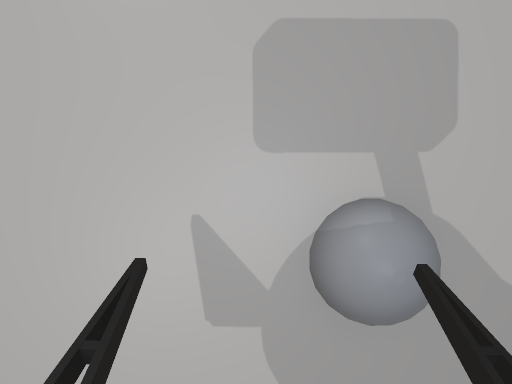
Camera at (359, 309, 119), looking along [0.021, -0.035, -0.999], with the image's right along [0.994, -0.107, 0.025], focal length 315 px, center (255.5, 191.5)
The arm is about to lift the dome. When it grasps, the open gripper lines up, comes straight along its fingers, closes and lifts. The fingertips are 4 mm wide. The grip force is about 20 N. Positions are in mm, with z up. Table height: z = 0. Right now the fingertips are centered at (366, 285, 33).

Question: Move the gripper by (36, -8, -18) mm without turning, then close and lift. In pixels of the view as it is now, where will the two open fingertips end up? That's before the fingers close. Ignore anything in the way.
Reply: (276, 260) and (494, 265)

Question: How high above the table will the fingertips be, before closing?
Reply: 15 mm

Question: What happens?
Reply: It slips out of the fingers as they lift.

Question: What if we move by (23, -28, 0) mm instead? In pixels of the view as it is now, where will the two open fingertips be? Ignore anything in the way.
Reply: (242, 353) and (504, 356)

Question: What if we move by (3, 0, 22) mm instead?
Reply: (128, 289) and (483, 295)

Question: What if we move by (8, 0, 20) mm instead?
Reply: (154, 284) and (503, 291)
